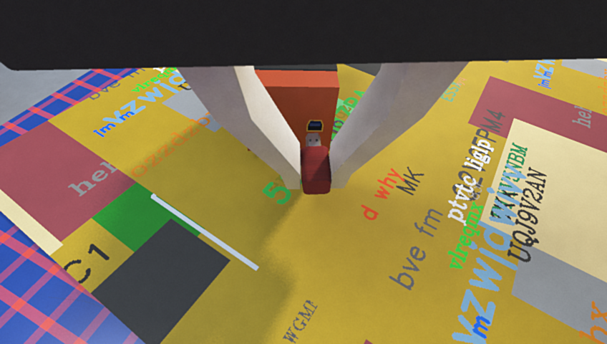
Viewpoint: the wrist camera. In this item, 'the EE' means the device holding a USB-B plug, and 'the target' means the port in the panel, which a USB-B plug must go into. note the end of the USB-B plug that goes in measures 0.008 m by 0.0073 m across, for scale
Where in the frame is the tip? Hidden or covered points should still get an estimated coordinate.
[312, 137]
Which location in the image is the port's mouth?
[315, 125]
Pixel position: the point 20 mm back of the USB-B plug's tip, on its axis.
[315, 165]
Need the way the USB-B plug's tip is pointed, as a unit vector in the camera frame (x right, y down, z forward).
[-0.03, -0.78, 0.62]
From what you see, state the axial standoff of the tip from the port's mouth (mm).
10.4 mm
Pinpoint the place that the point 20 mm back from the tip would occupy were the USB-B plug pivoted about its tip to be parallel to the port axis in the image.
[315, 164]
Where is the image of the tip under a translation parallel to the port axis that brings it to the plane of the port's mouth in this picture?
[311, 124]
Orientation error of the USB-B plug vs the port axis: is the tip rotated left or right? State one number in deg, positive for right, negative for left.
0
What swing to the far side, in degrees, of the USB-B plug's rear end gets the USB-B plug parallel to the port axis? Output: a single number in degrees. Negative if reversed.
0
